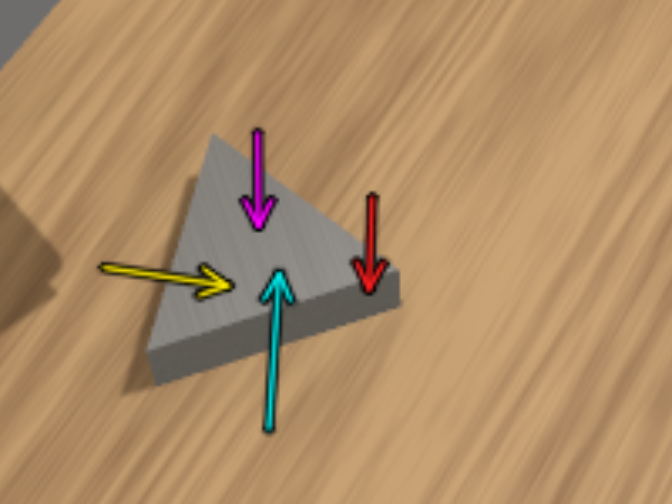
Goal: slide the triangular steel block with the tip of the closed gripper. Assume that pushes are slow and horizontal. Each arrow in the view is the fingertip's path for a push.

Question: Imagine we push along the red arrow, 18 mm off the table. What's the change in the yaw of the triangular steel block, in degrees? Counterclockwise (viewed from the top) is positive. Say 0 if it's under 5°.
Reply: -18
